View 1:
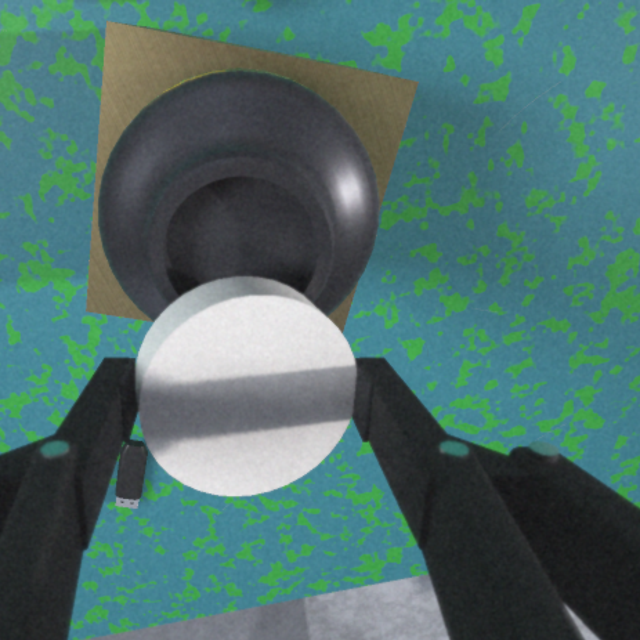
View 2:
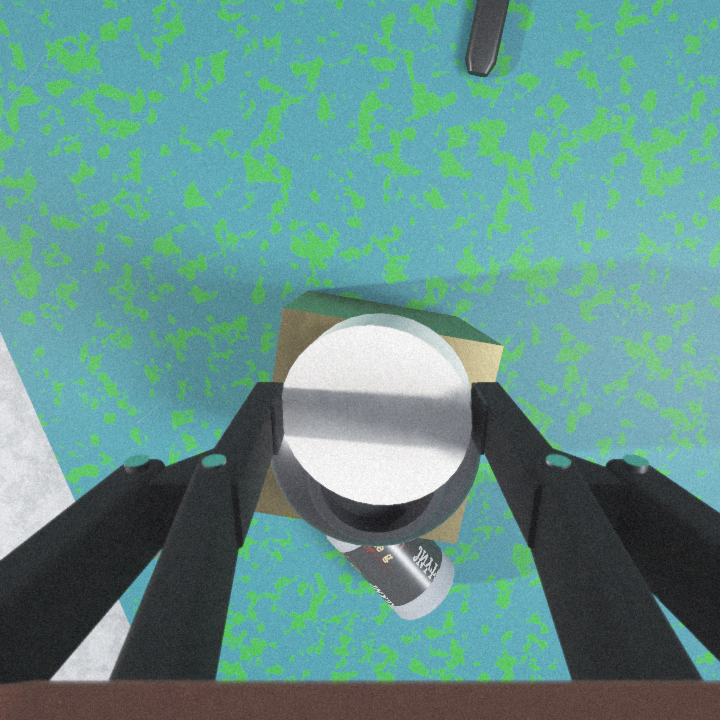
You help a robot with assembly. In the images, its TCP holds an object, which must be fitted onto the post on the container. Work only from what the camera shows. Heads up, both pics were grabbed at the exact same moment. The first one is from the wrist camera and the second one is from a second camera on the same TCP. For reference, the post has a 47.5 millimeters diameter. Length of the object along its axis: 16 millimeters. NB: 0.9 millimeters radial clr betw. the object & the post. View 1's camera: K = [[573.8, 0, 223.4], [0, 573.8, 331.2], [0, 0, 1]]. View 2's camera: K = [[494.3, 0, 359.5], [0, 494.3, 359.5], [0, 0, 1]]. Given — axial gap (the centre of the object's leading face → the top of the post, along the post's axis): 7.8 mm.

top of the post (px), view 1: (240,254)
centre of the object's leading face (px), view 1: (237,374)
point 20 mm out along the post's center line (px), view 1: (243,285)
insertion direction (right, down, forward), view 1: [0.00, -0.46, 0.89]
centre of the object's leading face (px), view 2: (381,399)
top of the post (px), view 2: (377,479)
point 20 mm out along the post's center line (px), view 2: (380,510)
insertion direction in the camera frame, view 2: [0.00, -0.21, 0.98]
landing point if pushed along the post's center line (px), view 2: (380,392)
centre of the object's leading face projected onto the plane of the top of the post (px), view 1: (236,359)

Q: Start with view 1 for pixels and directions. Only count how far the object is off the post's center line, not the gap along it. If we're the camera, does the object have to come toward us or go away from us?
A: toward us

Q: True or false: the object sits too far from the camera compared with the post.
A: True

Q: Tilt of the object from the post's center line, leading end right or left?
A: left

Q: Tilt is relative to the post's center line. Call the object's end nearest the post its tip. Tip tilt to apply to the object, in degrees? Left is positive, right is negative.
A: -12°

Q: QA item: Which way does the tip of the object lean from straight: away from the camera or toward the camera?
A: The tip leans 5° away from the camera.
